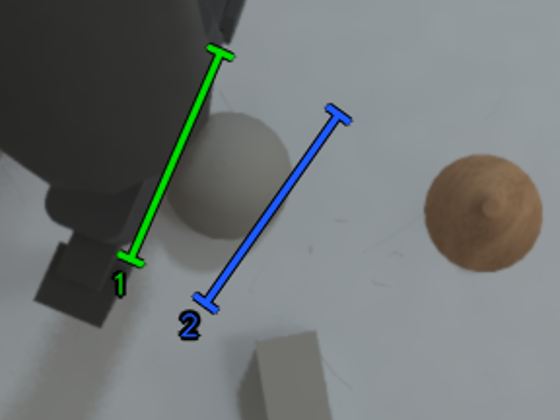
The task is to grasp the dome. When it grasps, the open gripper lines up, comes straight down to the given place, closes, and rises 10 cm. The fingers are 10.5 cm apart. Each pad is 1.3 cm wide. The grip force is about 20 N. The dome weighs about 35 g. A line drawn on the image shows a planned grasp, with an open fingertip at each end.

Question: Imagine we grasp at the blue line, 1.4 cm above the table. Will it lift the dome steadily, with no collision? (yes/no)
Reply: no
